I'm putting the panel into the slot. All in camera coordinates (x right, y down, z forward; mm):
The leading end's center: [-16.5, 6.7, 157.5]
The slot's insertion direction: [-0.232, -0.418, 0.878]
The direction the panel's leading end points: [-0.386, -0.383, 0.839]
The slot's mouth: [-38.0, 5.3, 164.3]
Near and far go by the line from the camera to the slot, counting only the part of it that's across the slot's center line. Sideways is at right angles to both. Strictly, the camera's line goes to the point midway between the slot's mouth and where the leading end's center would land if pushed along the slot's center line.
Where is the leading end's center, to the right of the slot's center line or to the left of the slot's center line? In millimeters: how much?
right, 19.4 mm

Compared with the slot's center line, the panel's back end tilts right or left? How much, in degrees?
right, 9.3°

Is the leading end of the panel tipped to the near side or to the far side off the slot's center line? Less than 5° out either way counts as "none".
none
